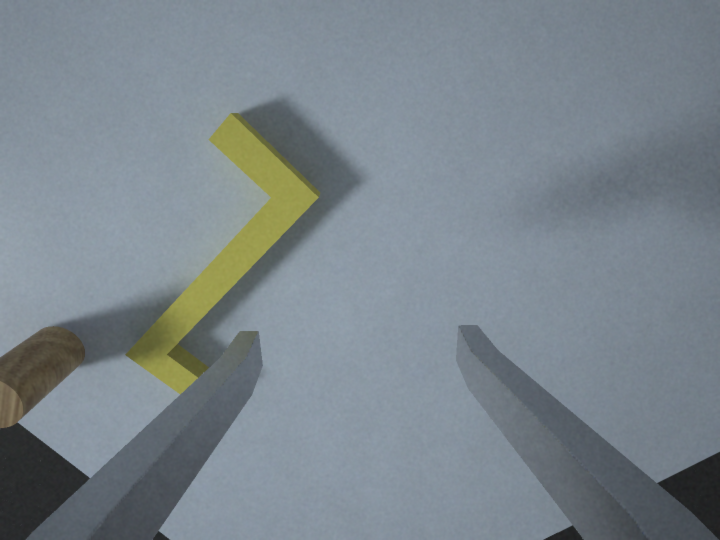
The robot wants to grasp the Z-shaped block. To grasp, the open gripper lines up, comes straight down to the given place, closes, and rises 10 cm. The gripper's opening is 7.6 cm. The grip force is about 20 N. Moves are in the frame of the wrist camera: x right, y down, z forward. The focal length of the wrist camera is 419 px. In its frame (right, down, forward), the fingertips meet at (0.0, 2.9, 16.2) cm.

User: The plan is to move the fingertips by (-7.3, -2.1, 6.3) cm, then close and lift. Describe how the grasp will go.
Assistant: It's held firmly, and lifts cleanly.
